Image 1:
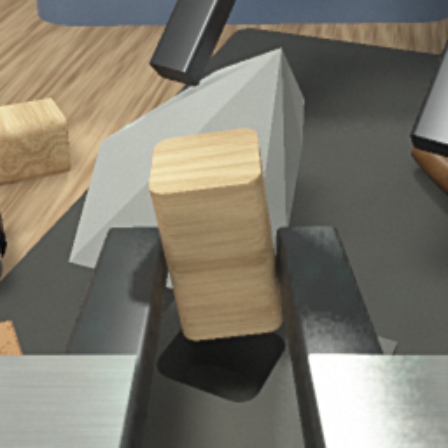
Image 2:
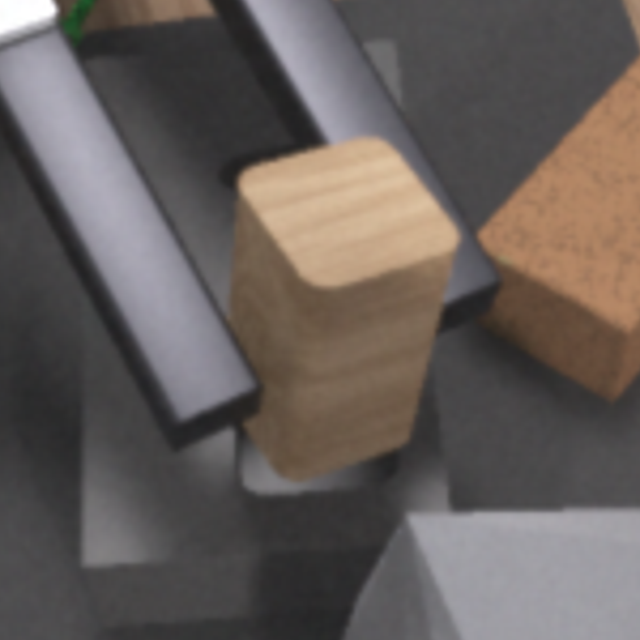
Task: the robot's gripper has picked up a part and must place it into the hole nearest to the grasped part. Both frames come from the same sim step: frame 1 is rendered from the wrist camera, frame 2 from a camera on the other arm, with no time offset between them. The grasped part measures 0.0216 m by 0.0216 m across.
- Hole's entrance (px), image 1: (221, 354)
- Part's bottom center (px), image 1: (232, 303)
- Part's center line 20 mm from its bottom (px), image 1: (218, 230)
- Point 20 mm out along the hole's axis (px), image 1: (224, 283)
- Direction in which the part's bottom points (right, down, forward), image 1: [0.16, 0.84, 0.53]
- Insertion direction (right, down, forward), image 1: [-0.02, 0.85, 0.52]
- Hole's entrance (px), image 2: (314, 421)
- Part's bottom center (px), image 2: (315, 408)
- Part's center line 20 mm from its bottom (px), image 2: (332, 309)
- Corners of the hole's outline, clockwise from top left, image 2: (230, 360), (389, 349), (403, 484), (236, 496)
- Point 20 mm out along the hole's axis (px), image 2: (308, 338)
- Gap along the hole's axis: 10.7 mm
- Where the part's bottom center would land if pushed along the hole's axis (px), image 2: (318, 450)
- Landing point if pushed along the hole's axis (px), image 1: (230, 339)
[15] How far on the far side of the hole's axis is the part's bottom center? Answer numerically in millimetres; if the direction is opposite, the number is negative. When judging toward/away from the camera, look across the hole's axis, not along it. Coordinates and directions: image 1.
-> 4.8
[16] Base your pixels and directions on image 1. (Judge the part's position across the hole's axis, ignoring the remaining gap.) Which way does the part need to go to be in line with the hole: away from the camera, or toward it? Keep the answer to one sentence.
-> It needs to go toward the camera.
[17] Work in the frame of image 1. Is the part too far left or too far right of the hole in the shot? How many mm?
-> Right, 1.8 mm
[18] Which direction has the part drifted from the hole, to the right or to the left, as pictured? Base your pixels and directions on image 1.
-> It has drifted to the right.
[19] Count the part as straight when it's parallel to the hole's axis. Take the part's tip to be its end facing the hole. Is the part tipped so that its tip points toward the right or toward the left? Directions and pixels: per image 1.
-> Its tip points toward the right.
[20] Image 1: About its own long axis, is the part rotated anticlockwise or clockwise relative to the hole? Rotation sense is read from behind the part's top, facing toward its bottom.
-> Anticlockwise
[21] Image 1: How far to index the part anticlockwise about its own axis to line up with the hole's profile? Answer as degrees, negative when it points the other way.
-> -25.2
